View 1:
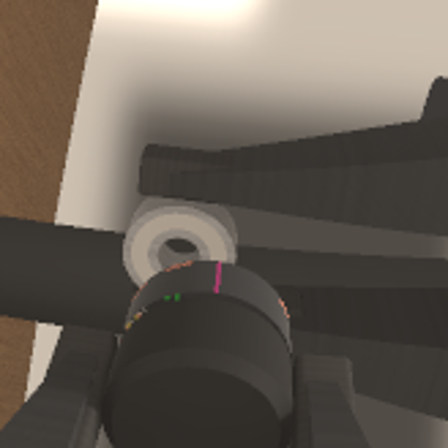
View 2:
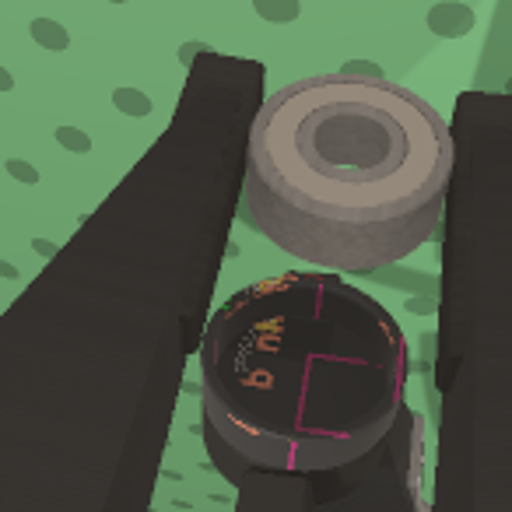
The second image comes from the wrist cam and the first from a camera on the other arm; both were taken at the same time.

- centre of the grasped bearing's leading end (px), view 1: (178, 256)
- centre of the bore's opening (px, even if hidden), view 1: (208, 327)
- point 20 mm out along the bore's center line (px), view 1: (215, 268)
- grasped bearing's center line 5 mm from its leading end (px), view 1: (181, 244)
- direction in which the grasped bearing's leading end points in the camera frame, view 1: [-0.06, 0.20, -0.98]
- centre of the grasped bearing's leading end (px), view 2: (344, 192)
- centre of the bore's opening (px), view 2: (305, 353)
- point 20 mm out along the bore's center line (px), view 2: (317, 268)
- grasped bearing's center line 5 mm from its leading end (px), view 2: (348, 163)
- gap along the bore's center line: 25.6 mm
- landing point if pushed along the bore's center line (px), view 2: (325, 309)
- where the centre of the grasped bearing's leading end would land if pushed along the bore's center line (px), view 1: (162, 330)
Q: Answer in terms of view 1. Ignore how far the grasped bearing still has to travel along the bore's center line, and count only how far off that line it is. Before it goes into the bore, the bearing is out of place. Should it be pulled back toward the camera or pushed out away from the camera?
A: Pulled back
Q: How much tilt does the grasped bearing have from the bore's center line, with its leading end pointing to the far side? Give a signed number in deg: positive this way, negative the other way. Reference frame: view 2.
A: 0
